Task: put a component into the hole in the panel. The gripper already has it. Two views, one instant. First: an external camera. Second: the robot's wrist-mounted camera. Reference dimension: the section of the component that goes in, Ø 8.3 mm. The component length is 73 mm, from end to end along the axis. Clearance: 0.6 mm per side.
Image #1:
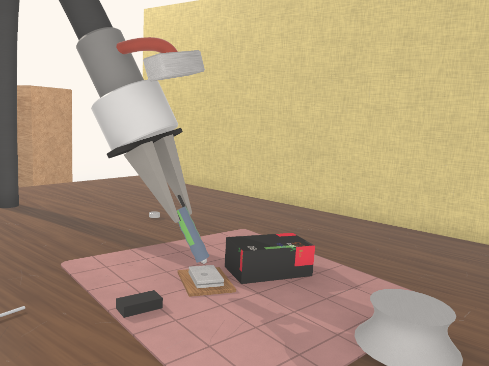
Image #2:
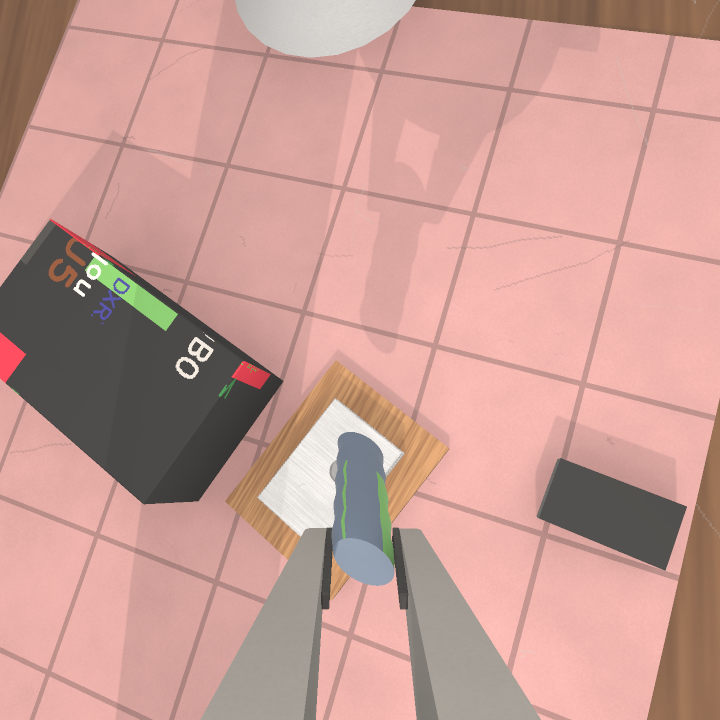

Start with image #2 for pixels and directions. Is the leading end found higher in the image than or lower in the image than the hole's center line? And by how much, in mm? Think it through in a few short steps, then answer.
Leading end at (360, 444), hole at (341, 471)
Gap along the axis ≈ 20.3 mm
Pushed straight in, it lands at (371, 448)
Its miss has a component of 22.6 px toward the top of the picture
Scale that way ≈ 2.65 px/mm
Offset = 22.6 / 2.65 = 8.5 mm
So: 8.5 mm higher
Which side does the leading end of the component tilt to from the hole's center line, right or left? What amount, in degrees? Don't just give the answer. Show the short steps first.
Leading end at (360, 444)
50 mm back along its center line: (362, 514)
If it were straight, that would be at (324, 433)
The difference has a component of 33.6 px right
At about 3.59 px/mm, that's 33.6 / 3.59 = 9.4 mm
Its rear end leans asin(9.4 / 50) = 11° that way, so its leading end points left
So: 11° left
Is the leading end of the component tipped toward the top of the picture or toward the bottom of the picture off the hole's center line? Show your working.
Leading end at (360, 444)
50 mm back along its center line: (362, 514)
If it were straight, that would be at (324, 433)
The difference has a component of 81.3 px toward the bottom of the picture
At about 3.74 px/mm, that's 81.3 / 3.74 = 21.7 mm
Its rear end leans asin(21.7 / 50) = 26° that way, so its leading end points toward the top of the picture
So: up
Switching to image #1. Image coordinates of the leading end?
(205, 263)
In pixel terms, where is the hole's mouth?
(204, 274)
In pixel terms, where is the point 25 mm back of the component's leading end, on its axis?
(196, 244)
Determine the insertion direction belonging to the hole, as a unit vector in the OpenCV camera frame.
[-0.06, 0.98, 0.16]
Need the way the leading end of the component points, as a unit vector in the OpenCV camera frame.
[0.41, 0.91, 0.08]
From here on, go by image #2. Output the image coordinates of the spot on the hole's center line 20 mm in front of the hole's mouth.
(328, 469)
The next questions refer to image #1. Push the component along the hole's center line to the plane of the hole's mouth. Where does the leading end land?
(204, 278)
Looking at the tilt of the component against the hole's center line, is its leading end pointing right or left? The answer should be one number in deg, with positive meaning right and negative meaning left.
28
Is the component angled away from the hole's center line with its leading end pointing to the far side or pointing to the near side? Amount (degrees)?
7° to the near side
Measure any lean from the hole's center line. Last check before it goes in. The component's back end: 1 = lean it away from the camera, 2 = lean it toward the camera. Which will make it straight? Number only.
2
